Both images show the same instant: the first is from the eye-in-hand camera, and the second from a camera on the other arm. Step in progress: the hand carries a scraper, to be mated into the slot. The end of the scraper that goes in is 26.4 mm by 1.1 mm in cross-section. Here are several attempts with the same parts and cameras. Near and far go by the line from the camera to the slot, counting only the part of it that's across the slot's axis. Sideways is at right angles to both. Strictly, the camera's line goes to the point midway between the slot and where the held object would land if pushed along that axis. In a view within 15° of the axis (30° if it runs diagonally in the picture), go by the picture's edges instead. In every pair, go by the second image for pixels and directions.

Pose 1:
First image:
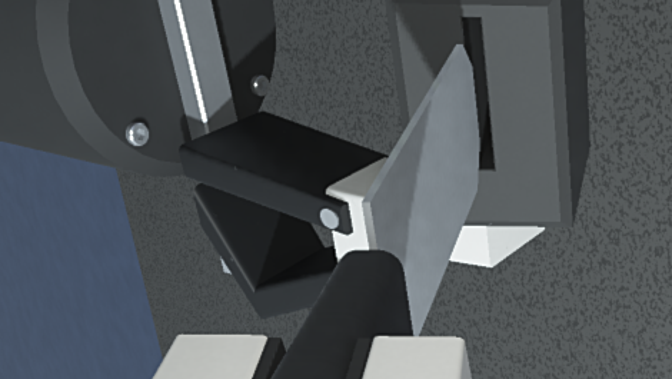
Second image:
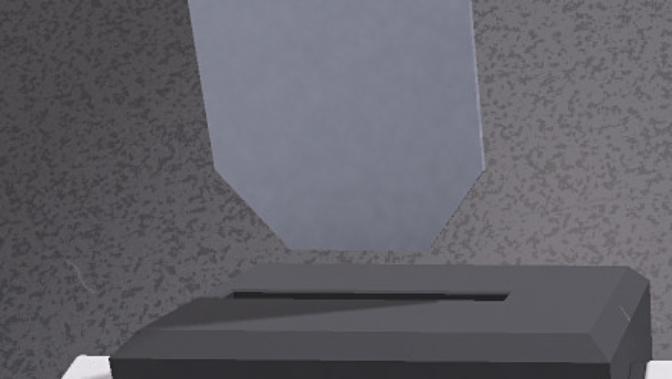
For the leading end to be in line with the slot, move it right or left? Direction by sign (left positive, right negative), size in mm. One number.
0

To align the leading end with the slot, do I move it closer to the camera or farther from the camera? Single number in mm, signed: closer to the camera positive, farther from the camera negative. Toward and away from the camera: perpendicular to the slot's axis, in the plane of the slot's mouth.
0

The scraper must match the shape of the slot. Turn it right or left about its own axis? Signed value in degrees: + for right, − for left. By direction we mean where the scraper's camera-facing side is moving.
0

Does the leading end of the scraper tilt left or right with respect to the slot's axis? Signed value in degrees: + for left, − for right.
0

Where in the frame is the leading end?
(360, 249)

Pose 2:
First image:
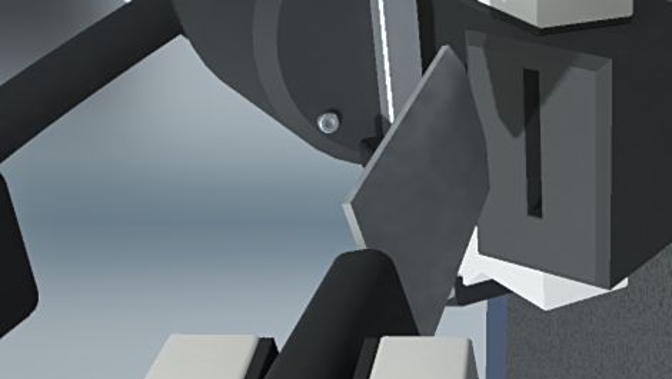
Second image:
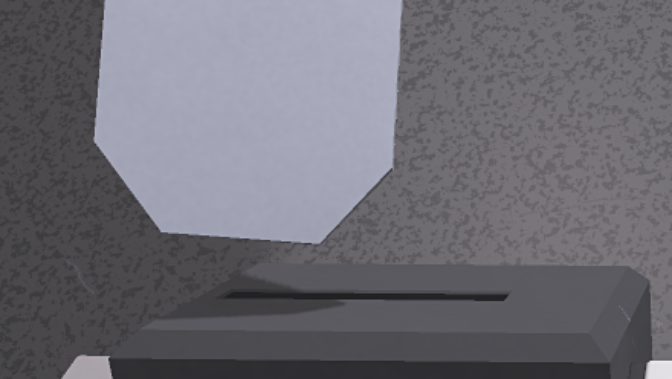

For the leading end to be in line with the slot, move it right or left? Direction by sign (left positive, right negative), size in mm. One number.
-11

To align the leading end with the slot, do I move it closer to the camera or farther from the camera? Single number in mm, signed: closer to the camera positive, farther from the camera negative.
-4

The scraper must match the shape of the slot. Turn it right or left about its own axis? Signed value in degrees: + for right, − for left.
-12

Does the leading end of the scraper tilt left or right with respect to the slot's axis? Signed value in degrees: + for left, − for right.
11

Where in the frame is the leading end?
(242, 238)

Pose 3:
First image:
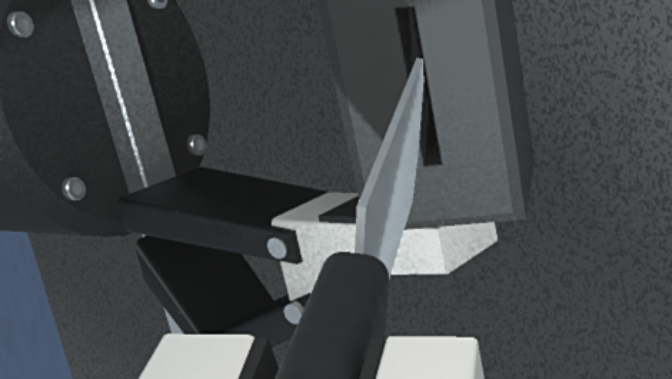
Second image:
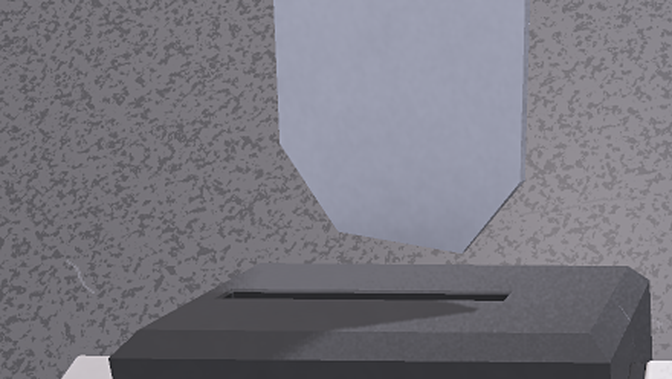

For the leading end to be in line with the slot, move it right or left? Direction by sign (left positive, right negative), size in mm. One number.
4

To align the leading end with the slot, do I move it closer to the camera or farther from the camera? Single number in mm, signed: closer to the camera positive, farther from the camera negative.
-1

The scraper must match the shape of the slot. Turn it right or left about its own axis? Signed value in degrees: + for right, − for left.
15

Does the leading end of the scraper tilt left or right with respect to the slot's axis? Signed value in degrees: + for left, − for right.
5

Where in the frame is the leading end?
(400, 242)

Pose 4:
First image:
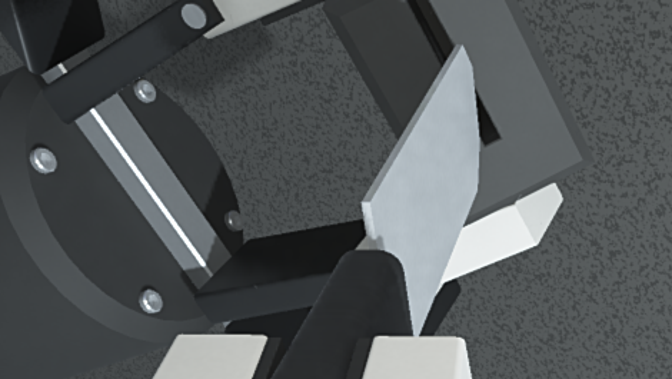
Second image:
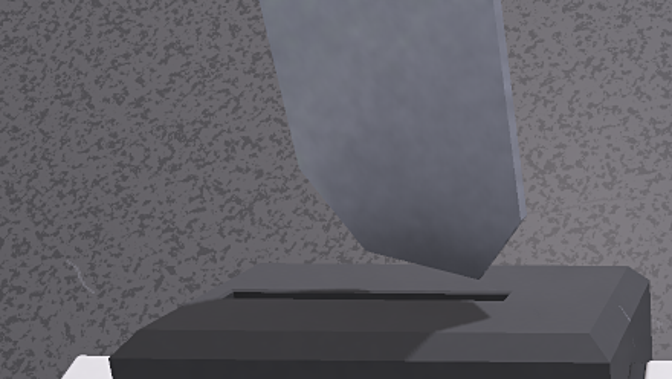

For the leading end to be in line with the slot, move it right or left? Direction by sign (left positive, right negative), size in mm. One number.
6

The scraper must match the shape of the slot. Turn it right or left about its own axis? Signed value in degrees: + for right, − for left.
23

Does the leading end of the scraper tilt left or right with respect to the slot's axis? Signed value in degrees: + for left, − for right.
-4

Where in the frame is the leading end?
(422, 264)
